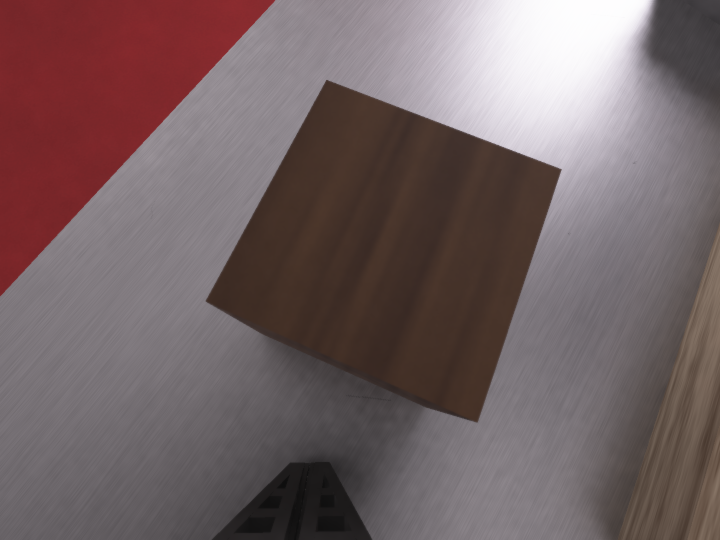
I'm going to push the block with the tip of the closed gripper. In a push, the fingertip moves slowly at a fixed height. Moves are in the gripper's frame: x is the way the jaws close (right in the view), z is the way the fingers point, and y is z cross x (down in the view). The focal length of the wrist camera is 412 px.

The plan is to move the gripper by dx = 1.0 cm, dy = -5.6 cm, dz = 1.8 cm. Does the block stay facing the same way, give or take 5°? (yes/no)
no

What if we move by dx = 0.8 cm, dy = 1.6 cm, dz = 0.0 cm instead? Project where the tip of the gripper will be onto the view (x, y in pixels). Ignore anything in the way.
(337, 526)

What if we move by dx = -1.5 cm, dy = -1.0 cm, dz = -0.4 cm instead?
(254, 443)
